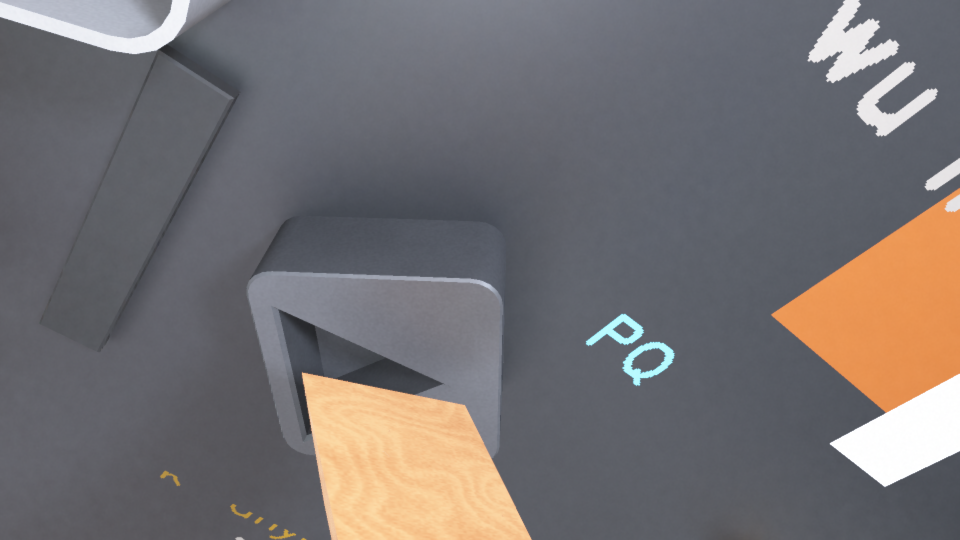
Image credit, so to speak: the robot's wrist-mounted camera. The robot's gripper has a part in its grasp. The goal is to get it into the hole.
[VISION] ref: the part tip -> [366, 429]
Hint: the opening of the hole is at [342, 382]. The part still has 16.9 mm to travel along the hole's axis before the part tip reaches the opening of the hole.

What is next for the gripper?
Swing the part's rear end 22° to the left and 11° further from the camera, pivoting on its tip. Move the part 8.3 mm to the left and 5.9 mm further from the camera. Then push it straight in.
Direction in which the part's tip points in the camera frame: [-0.35, -0.50, 0.79]
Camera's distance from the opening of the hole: 16.5 cm
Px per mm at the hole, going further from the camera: 2.9
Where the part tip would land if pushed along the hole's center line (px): [381, 374]
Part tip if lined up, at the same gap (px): [324, 437]
